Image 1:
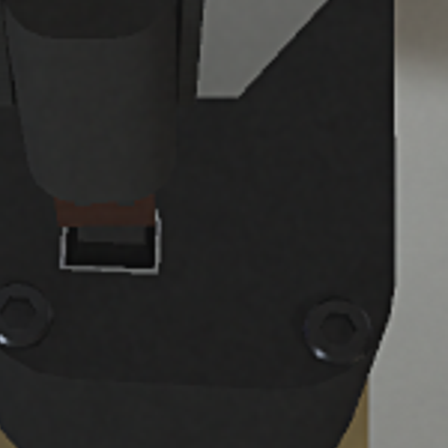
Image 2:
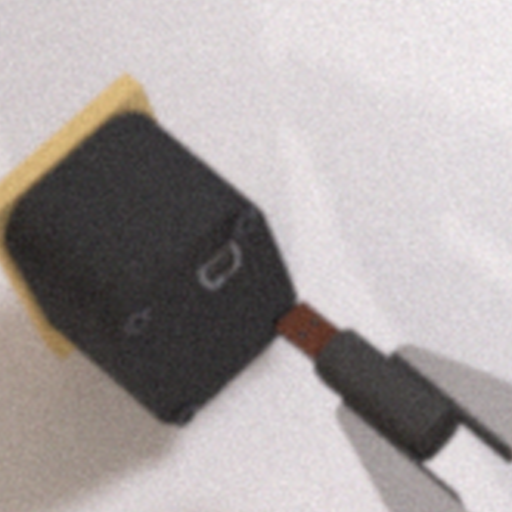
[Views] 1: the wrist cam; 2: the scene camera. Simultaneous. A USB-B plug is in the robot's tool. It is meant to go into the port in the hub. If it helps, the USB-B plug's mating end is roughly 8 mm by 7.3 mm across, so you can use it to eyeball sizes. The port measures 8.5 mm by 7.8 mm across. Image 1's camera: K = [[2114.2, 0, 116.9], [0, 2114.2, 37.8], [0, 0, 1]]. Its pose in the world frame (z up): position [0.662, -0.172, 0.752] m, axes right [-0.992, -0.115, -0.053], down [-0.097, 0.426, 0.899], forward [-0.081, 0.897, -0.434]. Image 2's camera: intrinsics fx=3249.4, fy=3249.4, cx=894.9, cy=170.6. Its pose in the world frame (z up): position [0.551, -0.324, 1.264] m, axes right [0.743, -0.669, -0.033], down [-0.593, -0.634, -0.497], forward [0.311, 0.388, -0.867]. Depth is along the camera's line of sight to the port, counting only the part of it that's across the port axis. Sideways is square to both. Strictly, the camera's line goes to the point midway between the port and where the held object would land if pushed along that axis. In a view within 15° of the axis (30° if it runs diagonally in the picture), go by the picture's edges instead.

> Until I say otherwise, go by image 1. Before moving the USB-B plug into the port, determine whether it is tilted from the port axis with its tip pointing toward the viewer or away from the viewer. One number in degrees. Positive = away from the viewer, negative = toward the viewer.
0
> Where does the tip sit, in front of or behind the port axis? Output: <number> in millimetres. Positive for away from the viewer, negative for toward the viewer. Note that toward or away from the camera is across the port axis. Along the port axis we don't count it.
-4.8
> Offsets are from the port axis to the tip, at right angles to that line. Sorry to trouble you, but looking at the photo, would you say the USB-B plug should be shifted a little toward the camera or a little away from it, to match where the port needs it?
away
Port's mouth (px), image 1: (111, 228)
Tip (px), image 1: (106, 186)
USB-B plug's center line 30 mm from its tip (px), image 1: (93, 27)
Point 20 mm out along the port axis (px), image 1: (110, 146)
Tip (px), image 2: (292, 320)
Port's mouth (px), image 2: (220, 267)
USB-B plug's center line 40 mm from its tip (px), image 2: (435, 434)
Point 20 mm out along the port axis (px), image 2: (287, 323)
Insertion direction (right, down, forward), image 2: [-0.75, -0.56, 0.35]
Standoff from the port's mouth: 22.7 mm
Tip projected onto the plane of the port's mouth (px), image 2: (216, 255)
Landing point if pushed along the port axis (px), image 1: (107, 276)
